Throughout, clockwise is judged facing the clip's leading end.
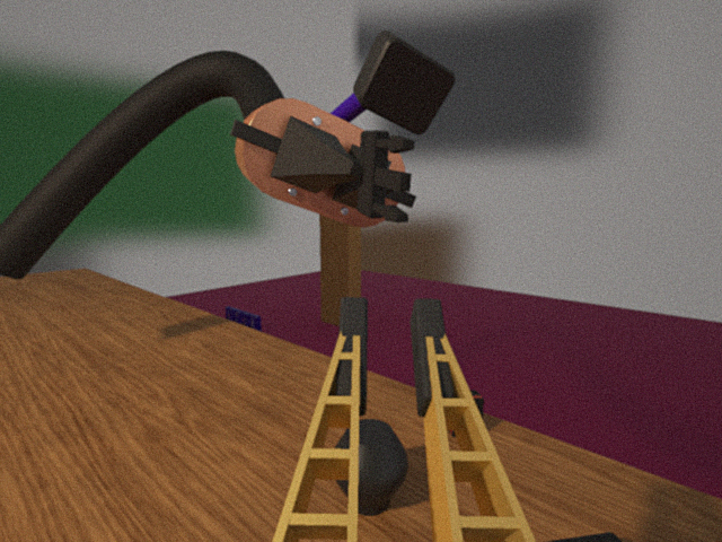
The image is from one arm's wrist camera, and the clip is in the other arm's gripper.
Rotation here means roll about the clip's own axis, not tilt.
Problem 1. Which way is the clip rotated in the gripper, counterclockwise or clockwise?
counterclockwise
